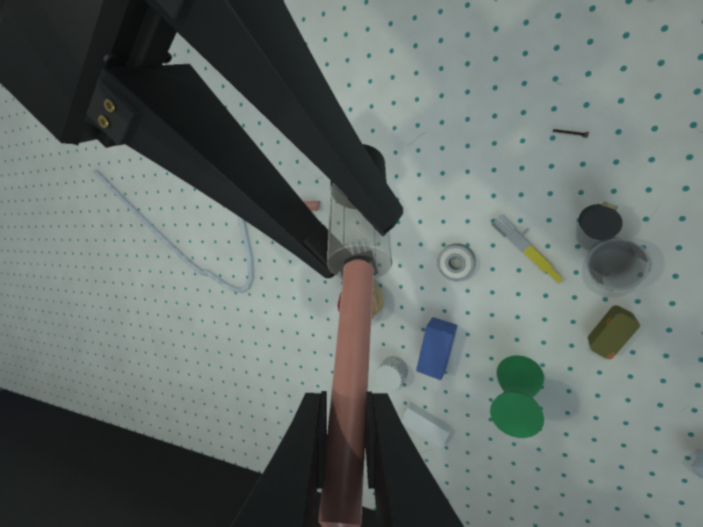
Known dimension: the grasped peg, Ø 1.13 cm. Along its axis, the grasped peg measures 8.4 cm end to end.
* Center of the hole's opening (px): (359,264)
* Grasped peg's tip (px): (359,264)
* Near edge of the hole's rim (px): (359,255)
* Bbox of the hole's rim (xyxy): [343, 255, 376, 273]
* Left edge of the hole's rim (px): (343,265)
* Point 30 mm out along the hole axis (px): (360,336)
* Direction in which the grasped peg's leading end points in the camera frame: [0.07, -0.83, 0.56]
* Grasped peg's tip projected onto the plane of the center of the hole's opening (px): (359,260)
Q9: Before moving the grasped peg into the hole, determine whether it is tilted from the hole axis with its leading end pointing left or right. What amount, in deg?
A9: Right, 4°
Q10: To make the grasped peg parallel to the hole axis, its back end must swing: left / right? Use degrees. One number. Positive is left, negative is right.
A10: -4
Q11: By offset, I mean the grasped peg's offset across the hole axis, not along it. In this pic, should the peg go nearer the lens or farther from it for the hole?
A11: Farther
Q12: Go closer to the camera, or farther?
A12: Farther.
